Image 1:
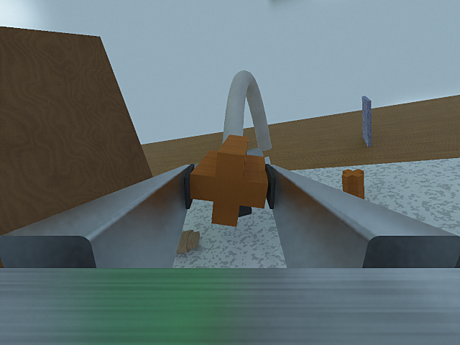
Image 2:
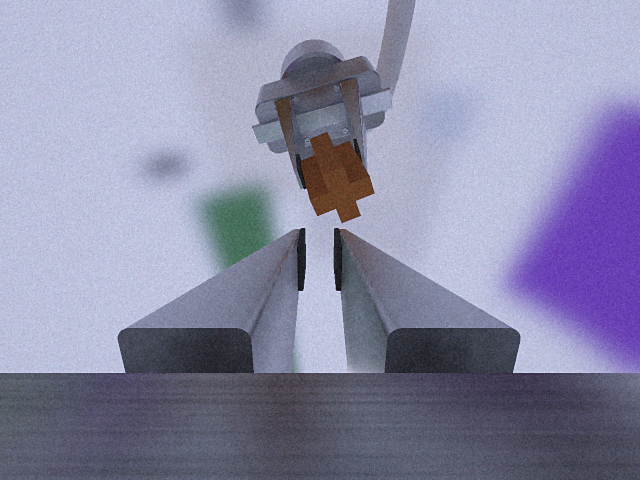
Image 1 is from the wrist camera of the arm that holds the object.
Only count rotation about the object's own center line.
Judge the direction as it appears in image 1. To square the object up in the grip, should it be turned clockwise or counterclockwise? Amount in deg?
5.7° counterclockwise

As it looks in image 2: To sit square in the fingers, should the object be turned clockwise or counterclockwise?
clockwise

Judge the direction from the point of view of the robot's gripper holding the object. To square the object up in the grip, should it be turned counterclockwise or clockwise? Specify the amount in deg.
5.7° counterclockwise

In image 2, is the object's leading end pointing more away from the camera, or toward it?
toward
